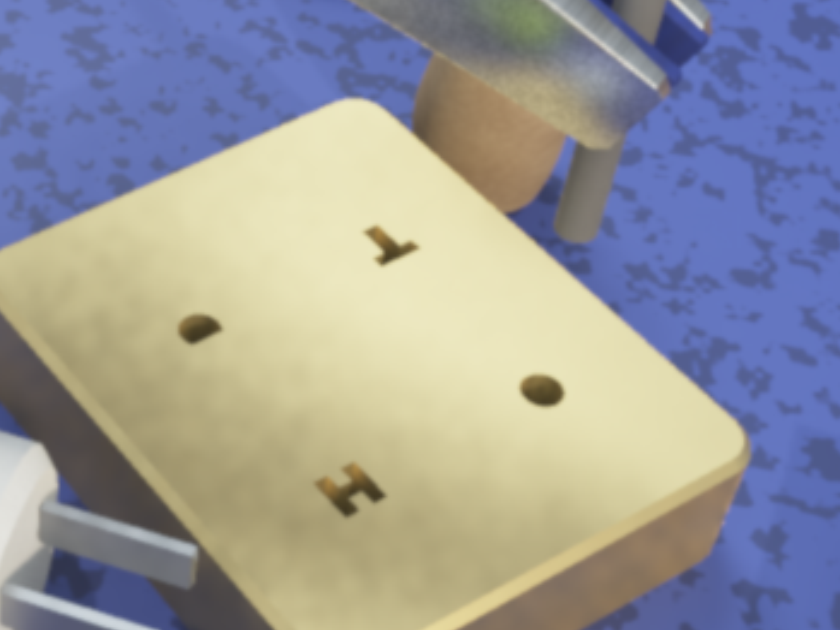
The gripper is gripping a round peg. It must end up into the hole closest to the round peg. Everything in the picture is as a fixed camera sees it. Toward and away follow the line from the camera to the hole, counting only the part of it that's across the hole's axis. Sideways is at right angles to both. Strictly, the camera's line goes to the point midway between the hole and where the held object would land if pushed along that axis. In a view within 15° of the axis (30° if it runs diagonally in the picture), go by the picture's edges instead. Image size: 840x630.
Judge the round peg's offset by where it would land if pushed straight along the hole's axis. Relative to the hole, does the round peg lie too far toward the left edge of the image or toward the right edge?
It lies too far toward the left edge.

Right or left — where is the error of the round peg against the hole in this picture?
Left

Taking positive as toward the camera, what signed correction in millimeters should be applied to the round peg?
+2 mm
